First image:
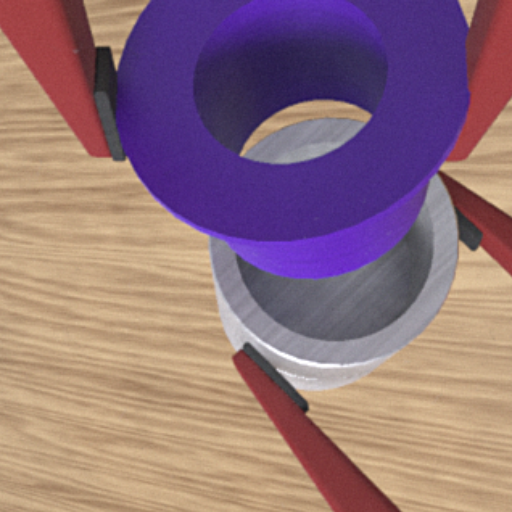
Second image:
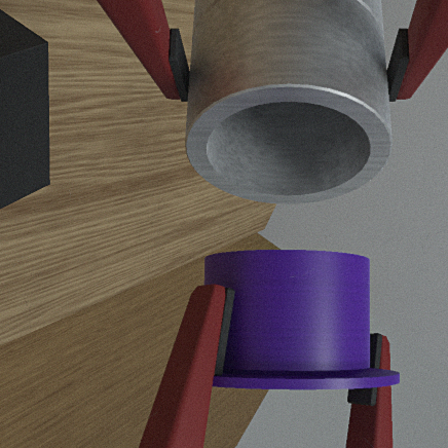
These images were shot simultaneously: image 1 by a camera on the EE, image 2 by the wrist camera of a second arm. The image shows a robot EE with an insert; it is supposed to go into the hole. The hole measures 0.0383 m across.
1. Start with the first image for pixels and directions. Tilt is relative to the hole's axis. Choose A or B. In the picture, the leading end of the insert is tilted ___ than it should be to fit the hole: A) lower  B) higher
A

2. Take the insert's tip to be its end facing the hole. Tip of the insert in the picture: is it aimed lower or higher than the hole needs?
lower

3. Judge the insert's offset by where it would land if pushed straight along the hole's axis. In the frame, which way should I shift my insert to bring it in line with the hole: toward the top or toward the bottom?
bottom

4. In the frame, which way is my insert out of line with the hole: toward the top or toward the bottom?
top

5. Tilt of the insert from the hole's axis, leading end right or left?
Right

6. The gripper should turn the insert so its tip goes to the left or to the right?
So the tip goes to the left.

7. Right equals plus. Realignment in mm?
5 mm

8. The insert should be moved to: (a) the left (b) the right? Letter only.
b
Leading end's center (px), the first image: [316, 173]
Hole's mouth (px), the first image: [334, 241]
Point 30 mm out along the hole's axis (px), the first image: [351, 199]
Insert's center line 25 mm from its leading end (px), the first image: [291, 84]
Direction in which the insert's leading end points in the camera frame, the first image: [0.16, 0.25, 0.95]
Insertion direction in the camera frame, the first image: [-0.05, 0.03, 1.00]
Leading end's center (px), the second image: [287, 260]
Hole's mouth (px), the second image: [288, 154]
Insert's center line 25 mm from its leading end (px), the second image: [285, 368]
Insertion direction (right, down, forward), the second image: [0.00, -0.92, 0.39]
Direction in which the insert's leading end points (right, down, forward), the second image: [0.01, -1.00, 0.08]
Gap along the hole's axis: 24 mm
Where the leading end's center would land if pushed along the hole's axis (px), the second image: [286, 172]
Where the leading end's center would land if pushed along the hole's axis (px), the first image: [307, 210]

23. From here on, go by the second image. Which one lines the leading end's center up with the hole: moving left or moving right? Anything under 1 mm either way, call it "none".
none

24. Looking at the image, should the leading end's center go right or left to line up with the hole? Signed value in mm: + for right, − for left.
0
